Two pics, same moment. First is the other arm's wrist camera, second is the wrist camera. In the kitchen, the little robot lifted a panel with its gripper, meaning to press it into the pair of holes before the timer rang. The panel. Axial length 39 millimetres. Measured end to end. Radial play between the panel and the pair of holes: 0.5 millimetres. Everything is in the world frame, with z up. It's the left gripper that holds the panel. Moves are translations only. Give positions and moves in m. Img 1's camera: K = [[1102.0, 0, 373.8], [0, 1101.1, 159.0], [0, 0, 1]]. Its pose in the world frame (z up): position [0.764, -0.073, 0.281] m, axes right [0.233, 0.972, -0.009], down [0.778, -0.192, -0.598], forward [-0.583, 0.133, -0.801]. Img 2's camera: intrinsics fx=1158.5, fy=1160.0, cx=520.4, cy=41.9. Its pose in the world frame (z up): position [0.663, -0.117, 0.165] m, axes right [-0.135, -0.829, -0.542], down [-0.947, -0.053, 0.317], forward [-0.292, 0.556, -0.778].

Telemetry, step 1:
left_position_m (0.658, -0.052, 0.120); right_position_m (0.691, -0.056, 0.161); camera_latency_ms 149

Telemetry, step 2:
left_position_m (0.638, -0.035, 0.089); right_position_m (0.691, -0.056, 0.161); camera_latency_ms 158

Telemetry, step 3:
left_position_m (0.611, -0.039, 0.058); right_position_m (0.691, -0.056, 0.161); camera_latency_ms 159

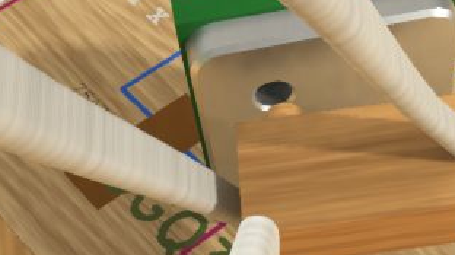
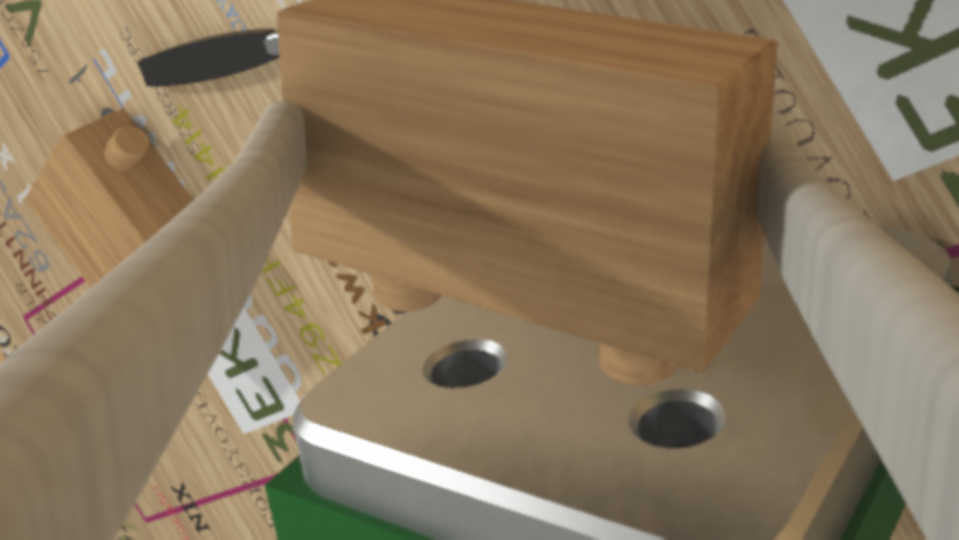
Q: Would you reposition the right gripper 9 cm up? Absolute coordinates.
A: (0.691, -0.056, 0.251)
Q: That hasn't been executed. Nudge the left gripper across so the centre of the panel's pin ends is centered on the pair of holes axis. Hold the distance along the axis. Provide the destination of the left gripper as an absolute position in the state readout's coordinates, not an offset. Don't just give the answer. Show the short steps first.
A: Now at (0.611, -0.039, 0.058)
Move by (0.000, -0.001, -0.007)
x: 0.611 + 0.000 = 0.611
y: -0.039 - 0.001 = -0.040
z: 0.058 - 0.007 = 0.051
Answer: (0.611, -0.040, 0.051)
